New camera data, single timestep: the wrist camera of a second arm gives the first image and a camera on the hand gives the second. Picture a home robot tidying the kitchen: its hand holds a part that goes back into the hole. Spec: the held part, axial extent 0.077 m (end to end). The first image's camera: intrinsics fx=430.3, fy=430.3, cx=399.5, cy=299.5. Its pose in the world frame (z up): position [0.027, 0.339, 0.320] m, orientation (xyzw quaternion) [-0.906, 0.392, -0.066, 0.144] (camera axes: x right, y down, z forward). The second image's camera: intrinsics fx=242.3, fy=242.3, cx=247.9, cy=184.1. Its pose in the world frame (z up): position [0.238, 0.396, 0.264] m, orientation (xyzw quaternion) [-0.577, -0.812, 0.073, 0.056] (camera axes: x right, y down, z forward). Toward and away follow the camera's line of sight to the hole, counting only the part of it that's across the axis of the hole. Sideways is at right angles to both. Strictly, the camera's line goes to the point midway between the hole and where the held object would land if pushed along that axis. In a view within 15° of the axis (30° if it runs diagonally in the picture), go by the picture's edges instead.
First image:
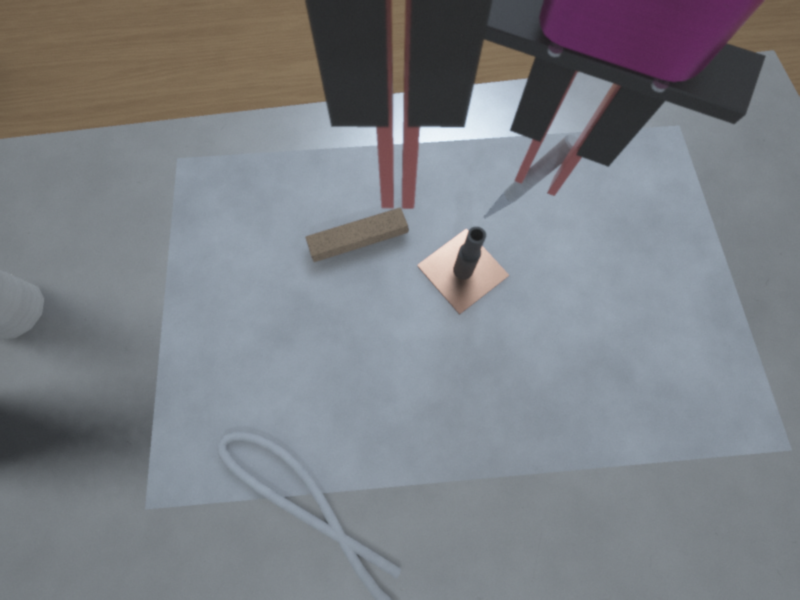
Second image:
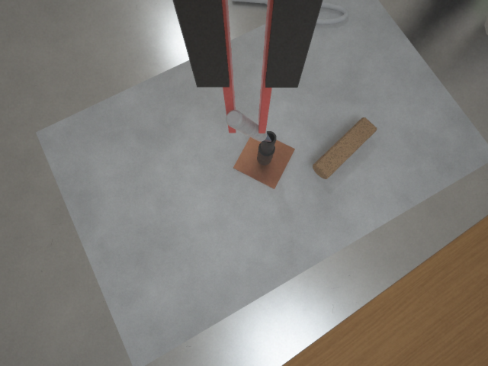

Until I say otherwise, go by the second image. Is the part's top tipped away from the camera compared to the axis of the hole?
No
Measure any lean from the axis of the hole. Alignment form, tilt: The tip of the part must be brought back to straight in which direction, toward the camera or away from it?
The tip must be brought back 16° toward the camera.
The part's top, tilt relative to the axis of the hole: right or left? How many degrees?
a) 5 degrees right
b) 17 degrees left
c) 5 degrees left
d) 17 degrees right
b
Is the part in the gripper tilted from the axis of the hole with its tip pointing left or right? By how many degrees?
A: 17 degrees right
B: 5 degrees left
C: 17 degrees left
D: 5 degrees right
A
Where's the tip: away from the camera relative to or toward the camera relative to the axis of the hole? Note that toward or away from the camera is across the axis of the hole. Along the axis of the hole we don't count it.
Toward
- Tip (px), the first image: [484, 217]
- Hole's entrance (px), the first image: [476, 234]
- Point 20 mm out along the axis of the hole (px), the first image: [482, 219]
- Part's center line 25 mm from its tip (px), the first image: [508, 197]
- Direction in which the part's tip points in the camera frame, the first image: [-0.40, 0.31, 0.86]
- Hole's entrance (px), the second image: [269, 137]
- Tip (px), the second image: [270, 140]
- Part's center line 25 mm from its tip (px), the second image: [261, 135]
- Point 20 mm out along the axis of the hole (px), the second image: [271, 128]
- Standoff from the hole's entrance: 11.4 mm
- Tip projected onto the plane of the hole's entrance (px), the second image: [269, 145]
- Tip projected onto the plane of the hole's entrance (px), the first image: [481, 225]
